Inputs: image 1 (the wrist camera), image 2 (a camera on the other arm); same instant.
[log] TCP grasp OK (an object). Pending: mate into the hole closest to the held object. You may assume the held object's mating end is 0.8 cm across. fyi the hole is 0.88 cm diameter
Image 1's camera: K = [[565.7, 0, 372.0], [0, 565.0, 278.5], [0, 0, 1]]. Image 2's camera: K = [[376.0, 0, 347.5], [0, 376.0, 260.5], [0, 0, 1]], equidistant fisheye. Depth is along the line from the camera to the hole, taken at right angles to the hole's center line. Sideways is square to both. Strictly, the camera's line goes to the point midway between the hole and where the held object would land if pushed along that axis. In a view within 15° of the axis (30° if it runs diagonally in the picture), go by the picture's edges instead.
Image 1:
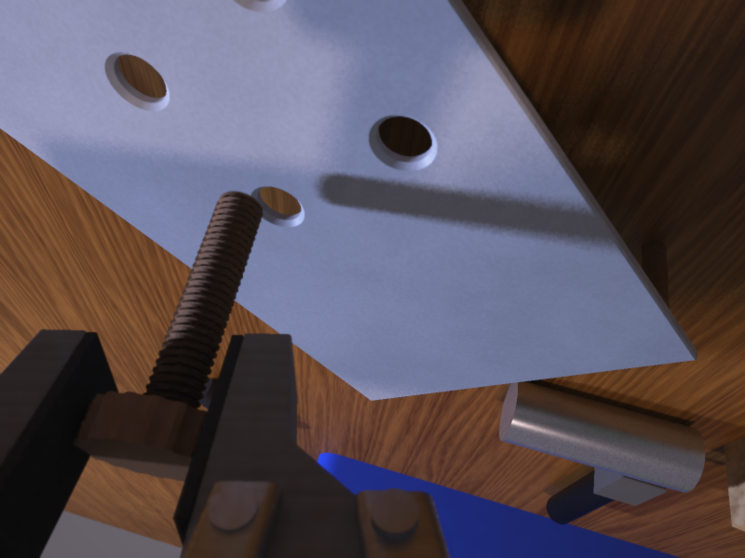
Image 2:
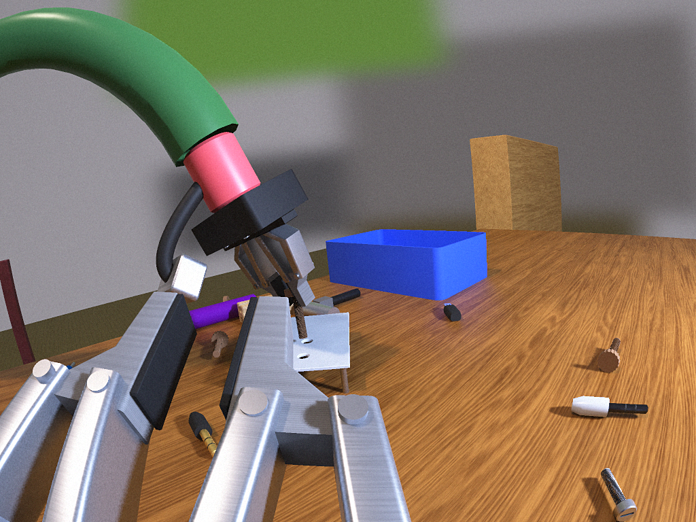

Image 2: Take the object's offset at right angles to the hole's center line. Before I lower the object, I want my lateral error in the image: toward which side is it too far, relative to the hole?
The left.

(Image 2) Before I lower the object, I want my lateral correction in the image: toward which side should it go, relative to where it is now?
The right.

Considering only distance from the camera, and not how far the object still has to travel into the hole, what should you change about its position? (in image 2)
Move it farther from the camera

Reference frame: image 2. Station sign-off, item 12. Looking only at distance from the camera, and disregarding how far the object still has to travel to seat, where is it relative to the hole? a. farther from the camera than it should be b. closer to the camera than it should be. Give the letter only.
b

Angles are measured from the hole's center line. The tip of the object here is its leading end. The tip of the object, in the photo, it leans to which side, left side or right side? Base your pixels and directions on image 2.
right

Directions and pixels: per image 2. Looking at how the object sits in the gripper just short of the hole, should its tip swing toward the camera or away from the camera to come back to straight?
Its tip should swing 7.0° away from the camera.

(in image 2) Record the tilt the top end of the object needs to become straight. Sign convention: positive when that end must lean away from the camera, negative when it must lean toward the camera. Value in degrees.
-7.0°

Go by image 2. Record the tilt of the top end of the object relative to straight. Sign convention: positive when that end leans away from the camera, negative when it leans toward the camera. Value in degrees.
7.0°
